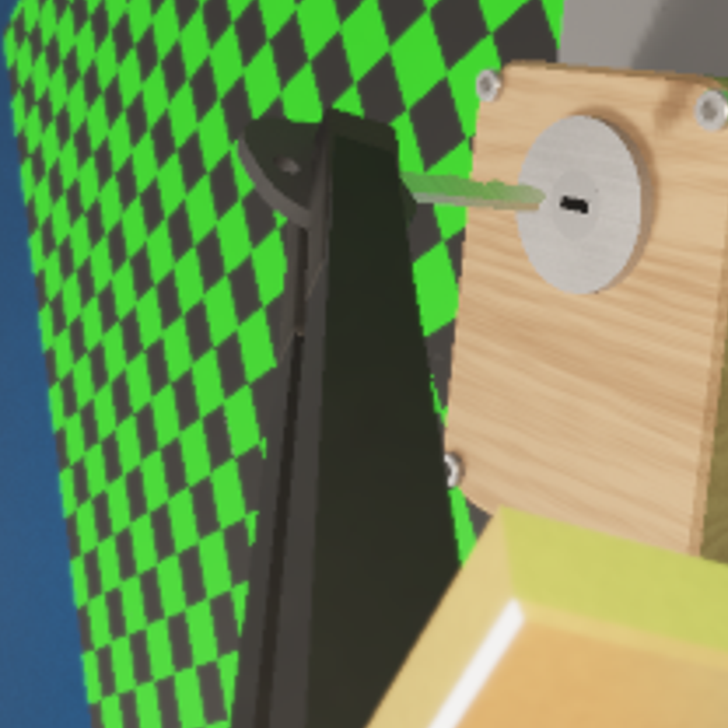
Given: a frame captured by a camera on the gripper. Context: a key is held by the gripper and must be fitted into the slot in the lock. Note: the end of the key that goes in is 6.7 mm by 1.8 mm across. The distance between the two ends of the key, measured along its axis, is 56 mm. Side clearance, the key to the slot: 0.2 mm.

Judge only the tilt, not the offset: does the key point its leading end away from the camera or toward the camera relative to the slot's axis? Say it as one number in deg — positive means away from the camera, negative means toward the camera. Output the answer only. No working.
2
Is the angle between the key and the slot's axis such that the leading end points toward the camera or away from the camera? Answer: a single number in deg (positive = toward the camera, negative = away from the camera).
-2
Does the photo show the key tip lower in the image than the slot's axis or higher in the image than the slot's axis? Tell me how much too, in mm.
Higher, 1.2 mm
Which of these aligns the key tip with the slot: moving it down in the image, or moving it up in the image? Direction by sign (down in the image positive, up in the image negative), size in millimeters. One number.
1.2
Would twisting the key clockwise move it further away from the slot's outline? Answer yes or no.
Yes
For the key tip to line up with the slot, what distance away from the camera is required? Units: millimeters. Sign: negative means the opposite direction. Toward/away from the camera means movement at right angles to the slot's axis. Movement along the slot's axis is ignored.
7.9
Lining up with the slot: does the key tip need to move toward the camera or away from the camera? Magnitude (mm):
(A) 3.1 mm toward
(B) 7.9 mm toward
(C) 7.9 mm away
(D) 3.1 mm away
C
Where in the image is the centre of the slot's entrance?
[574, 204]
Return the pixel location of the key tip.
[541, 197]
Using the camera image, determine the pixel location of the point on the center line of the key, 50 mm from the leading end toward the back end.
[287, 172]
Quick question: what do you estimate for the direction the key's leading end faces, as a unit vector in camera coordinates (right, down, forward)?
[0.82, 0.09, 0.56]
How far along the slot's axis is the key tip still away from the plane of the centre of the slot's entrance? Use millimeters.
15.1 mm
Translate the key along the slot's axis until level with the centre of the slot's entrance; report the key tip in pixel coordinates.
[606, 198]
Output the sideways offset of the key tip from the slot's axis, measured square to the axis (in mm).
8.0 mm
